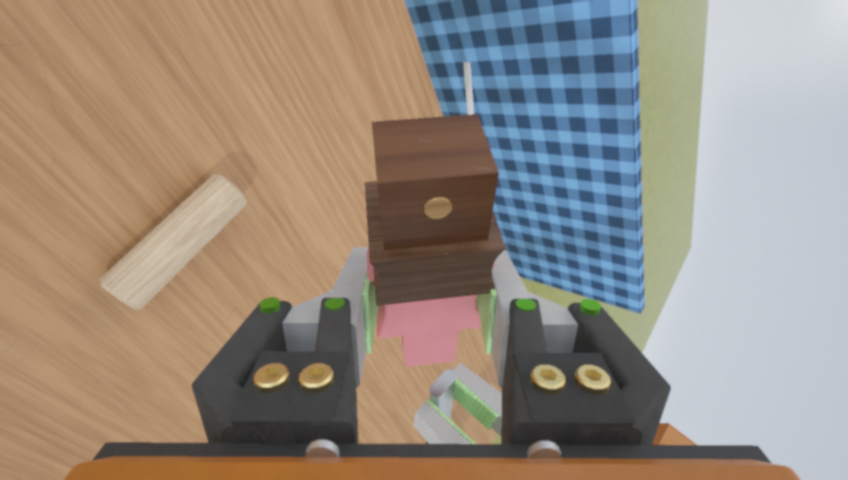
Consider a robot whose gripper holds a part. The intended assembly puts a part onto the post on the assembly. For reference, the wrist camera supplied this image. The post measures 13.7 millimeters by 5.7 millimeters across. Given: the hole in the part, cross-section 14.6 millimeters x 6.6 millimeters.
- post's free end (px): x=442, y=383
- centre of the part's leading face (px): x=428, y=351
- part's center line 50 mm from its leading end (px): x=429, y=268
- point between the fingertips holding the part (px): x=428, y=275
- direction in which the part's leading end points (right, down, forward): [0.00, 0.66, 0.75]
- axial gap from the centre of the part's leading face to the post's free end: 23.2 mm
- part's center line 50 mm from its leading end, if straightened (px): x=430, y=269
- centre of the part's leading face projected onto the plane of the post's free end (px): x=427, y=377
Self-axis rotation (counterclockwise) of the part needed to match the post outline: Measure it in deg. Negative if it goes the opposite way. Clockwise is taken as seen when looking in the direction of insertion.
41
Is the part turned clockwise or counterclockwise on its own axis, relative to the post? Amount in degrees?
clockwise, 41°
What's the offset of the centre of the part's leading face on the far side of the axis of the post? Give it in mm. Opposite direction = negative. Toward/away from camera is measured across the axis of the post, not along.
1.9
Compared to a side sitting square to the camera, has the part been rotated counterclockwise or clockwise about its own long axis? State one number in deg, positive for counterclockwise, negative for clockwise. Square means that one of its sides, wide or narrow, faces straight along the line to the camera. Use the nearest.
9
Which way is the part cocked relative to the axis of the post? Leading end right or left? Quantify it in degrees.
0°
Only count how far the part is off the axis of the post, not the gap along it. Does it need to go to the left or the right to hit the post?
right
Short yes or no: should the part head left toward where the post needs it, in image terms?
No
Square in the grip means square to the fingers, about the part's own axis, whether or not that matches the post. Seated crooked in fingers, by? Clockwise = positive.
-8°
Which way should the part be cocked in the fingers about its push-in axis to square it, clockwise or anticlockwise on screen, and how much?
clockwise, 8°
